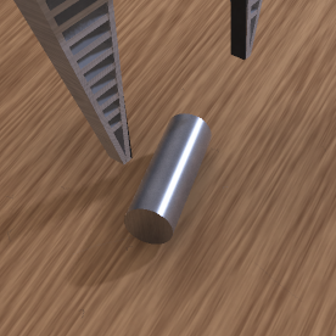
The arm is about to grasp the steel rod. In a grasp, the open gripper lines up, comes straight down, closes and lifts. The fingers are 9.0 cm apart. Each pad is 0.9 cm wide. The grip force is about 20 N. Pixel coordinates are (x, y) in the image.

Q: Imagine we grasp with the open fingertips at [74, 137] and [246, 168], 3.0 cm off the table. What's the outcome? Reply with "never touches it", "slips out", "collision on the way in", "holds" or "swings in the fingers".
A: never touches it
